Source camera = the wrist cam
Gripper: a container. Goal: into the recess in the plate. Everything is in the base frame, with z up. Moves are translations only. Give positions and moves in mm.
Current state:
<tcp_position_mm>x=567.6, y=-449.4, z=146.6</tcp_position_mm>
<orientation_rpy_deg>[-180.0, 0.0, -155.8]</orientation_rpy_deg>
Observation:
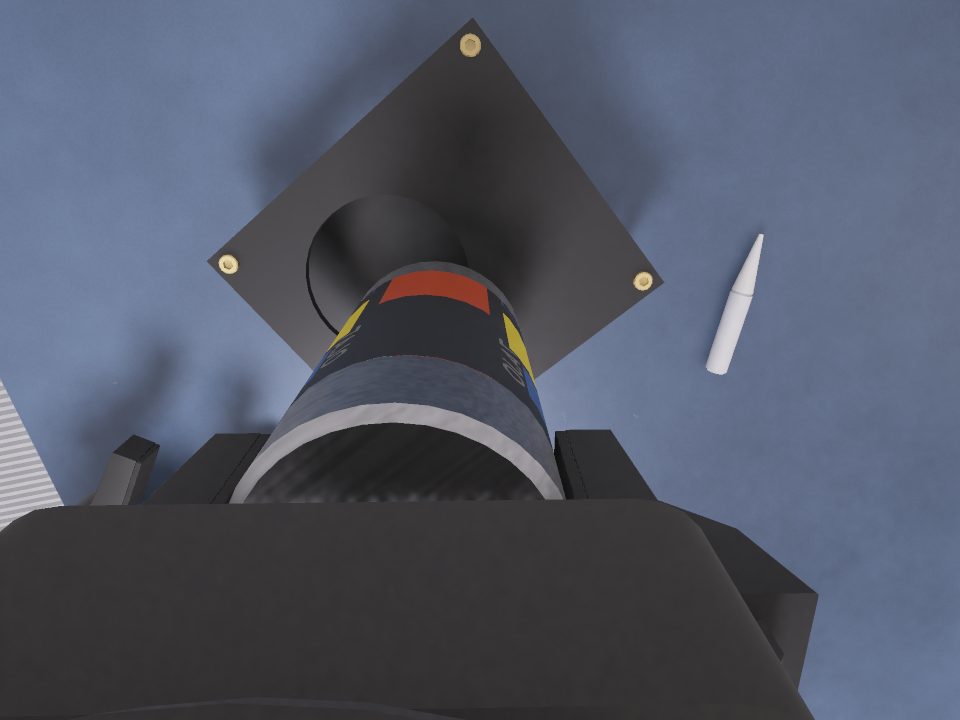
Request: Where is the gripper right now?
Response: x=567.6, y=-449.4, z=146.6
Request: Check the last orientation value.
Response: [-180.0, 0.0, -155.8]
